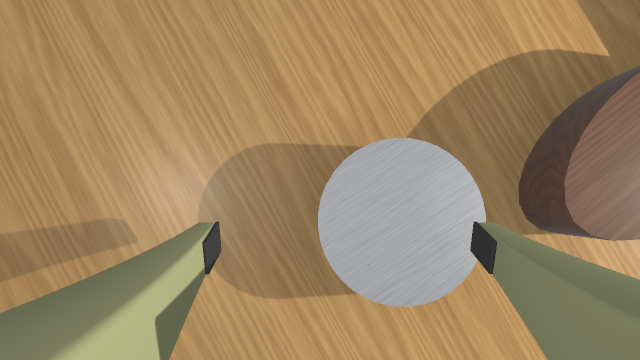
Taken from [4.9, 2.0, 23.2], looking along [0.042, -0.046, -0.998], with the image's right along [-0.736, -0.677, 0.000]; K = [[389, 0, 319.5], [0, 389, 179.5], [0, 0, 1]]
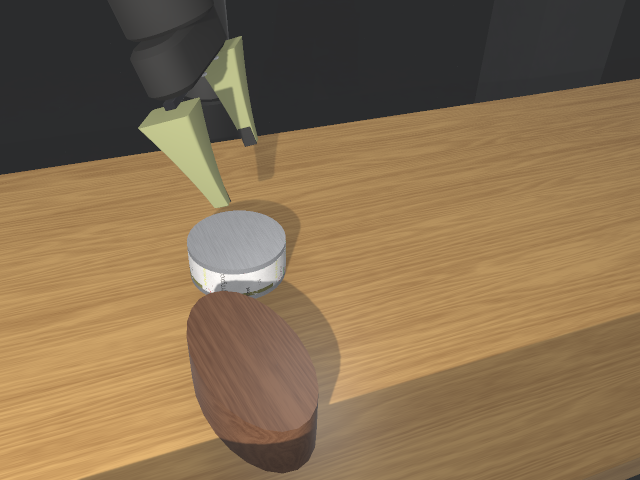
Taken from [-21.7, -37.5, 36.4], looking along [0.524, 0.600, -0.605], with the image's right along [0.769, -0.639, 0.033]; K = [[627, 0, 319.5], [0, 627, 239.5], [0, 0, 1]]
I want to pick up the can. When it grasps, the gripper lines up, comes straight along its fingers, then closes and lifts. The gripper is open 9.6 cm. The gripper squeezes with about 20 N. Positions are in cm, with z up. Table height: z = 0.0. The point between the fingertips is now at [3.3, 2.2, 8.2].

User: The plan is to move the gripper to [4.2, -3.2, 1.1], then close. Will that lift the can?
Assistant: No.

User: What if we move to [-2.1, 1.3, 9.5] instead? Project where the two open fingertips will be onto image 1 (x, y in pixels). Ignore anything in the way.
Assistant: [342, 327] and [620, 327]
